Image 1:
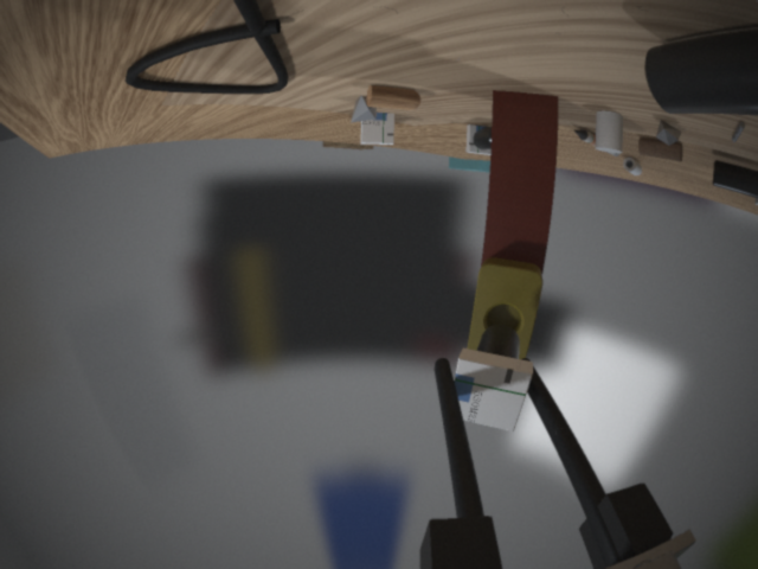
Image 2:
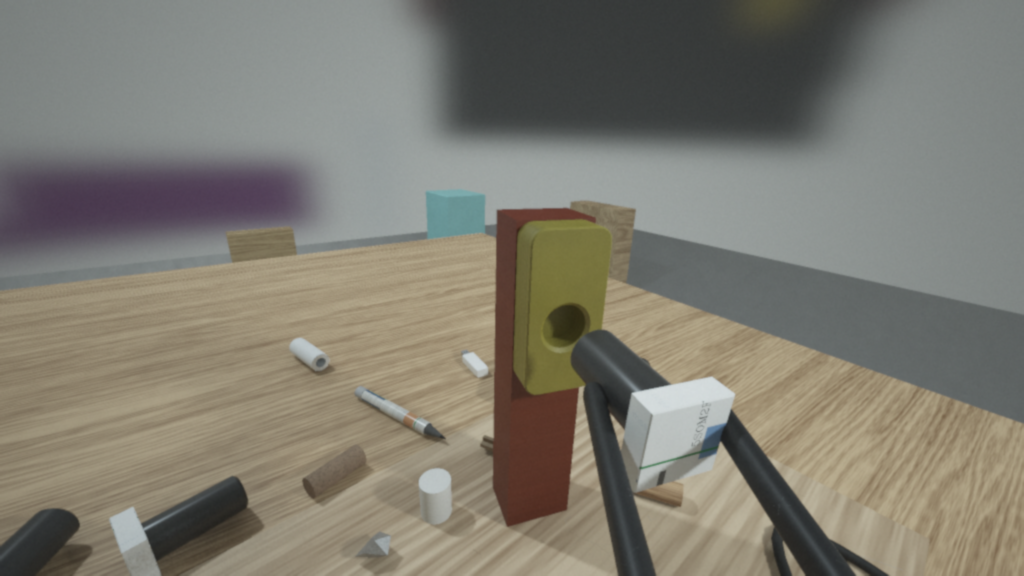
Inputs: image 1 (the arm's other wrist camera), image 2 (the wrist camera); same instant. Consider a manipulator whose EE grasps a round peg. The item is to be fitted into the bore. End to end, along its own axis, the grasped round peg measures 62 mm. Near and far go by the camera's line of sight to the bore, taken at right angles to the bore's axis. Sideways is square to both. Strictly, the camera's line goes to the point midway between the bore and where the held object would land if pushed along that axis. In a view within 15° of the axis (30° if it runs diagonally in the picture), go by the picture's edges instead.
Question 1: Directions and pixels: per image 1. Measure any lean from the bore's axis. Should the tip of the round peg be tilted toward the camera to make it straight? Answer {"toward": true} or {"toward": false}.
{"toward": true}

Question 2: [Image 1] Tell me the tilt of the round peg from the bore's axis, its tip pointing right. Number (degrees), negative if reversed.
1

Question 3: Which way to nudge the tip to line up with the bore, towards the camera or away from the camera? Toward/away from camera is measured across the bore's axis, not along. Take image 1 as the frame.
Towards

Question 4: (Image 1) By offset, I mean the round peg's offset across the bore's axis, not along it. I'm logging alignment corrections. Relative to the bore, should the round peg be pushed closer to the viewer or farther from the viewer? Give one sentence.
It should be pushed closer to the viewer.
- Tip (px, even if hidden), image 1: (500,341)
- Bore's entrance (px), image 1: (503,322)
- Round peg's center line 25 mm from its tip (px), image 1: (496,360)
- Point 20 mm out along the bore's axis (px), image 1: (501,334)
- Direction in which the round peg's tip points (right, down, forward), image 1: [0.42, -0.25, 0.87]
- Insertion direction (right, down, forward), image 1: [0.41, -0.30, 0.86]
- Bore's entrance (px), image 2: (566,328)
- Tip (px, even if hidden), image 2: (592,351)
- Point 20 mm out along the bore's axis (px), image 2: (583,345)
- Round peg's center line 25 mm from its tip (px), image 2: (622,381)
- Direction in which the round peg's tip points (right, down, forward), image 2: [-0.33, -0.37, 0.87]
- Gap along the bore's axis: 28.1 mm
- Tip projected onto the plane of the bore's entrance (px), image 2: (566,326)
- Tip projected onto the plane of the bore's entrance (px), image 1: (503,323)
